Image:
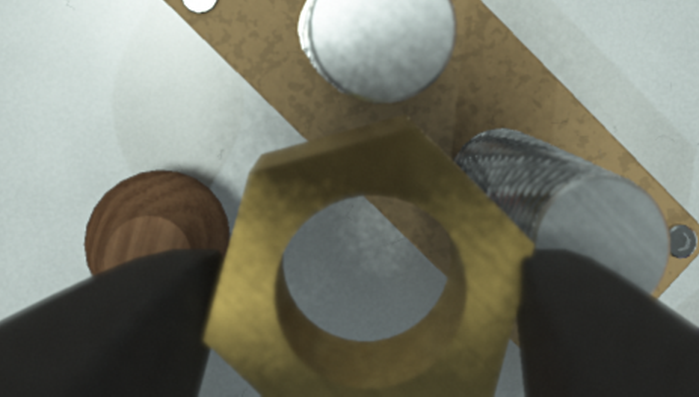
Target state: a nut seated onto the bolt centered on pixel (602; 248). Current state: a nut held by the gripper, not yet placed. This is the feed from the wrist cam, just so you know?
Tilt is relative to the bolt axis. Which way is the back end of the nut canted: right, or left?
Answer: It's canted left.
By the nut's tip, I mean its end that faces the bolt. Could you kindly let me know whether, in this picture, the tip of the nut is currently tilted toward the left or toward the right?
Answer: The tip is tilted toward the right.
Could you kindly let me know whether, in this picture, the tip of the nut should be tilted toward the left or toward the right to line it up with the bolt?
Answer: The tip should be tilted toward the left.
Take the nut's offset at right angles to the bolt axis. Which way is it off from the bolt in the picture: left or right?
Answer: Left
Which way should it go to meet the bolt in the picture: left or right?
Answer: Right
